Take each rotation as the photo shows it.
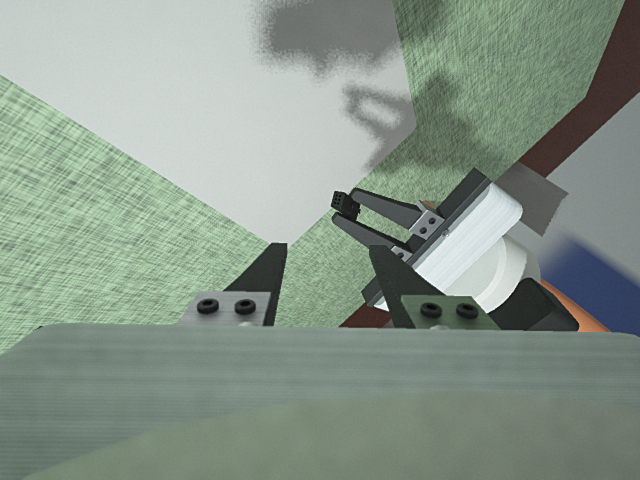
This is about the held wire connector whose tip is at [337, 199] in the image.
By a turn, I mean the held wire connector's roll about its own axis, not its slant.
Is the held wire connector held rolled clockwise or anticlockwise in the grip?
Anticlockwise

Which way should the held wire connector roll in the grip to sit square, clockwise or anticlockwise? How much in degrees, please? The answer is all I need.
32° clockwise
